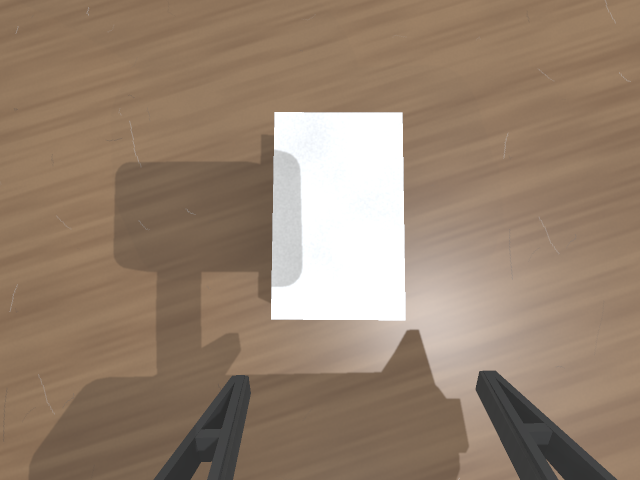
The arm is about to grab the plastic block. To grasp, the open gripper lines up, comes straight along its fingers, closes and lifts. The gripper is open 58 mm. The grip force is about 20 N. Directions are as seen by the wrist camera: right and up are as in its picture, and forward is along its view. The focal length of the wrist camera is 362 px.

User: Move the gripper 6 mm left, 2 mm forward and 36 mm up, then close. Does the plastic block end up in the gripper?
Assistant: No

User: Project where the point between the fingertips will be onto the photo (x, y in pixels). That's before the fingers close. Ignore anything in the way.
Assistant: (339, 241)
